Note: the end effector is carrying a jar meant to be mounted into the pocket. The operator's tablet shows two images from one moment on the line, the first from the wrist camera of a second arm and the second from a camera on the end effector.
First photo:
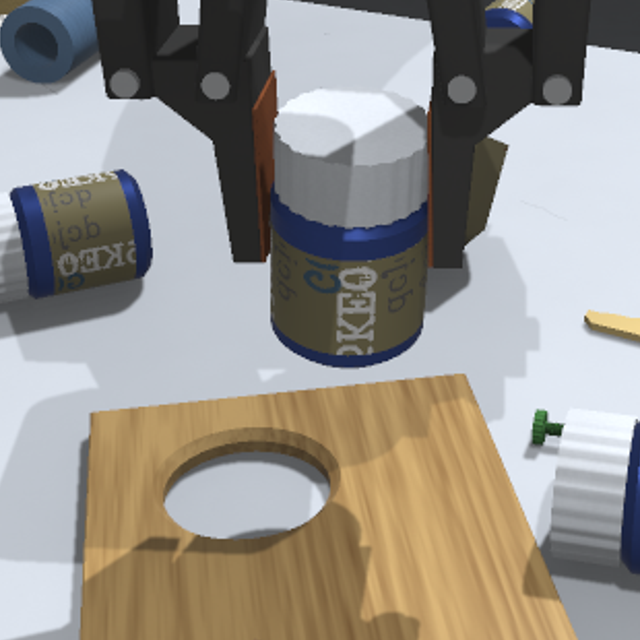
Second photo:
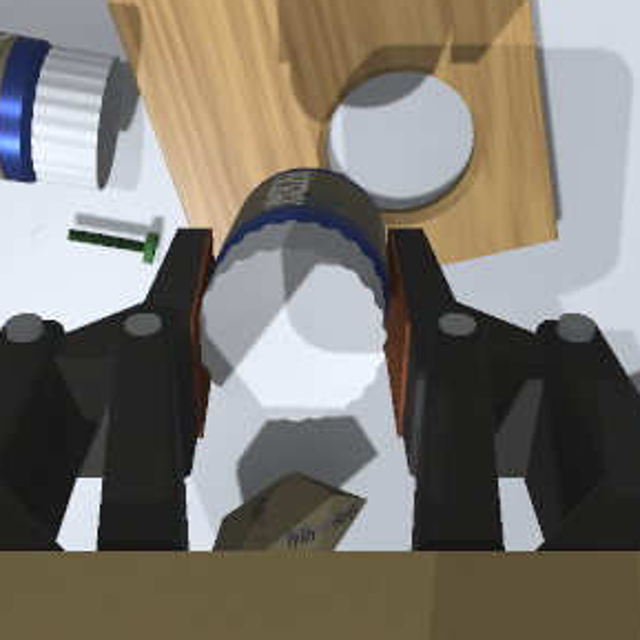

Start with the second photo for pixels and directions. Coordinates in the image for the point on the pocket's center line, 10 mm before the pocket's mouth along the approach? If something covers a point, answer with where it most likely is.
(406, 167)

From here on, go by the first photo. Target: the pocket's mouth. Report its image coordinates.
(246, 479)

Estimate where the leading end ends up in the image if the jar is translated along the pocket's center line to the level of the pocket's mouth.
(351, 468)

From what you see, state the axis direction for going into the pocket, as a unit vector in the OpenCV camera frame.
[0.02, 0.90, 0.43]

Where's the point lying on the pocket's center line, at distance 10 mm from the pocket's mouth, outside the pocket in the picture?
(243, 436)

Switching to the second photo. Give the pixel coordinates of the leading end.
(310, 239)

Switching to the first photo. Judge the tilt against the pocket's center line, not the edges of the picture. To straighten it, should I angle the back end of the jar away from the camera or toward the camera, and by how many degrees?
Away from the camera, 9 degrees

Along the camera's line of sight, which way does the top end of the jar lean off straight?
Toward the camera

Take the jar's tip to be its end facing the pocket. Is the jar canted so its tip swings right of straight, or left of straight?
Left

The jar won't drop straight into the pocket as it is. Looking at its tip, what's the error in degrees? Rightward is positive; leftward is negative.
-3°

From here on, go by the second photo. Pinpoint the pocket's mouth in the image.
(401, 149)

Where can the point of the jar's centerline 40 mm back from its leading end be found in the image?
(292, 328)

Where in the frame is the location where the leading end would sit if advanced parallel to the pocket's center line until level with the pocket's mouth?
(308, 171)

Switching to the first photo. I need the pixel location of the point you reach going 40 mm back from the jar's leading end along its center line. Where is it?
(353, 140)

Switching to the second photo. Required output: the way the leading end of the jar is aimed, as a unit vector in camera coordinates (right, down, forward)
[0.08, -0.39, 0.92]

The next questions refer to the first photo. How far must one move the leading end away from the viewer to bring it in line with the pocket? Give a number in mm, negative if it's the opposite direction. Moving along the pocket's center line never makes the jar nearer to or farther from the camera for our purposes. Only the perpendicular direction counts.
-1

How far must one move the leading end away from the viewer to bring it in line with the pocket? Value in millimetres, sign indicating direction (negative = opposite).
-1

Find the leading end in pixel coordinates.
(346, 326)

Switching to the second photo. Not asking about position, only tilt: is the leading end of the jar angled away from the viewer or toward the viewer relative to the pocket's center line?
away

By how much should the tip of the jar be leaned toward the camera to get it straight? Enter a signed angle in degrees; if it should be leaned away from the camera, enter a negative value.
9°
